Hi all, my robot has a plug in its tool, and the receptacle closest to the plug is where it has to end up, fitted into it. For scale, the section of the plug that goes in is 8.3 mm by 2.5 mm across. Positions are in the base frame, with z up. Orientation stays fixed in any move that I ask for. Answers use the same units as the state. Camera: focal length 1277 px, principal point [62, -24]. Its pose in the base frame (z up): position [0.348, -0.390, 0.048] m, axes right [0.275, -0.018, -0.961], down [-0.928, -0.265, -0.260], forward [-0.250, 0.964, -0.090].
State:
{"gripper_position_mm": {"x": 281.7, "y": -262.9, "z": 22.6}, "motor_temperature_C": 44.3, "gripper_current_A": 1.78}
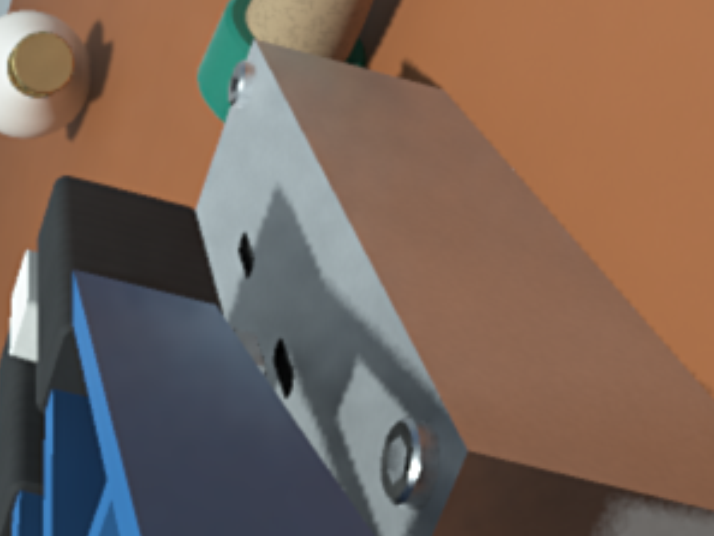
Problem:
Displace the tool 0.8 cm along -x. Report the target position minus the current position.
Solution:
{"x": -8.0, "y": 0.0, "z": 0.0}

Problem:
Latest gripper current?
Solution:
1.78 A

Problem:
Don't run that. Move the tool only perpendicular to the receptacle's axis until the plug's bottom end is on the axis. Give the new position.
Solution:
{"x": 281.5, "y": -262.9, "z": 22.6}
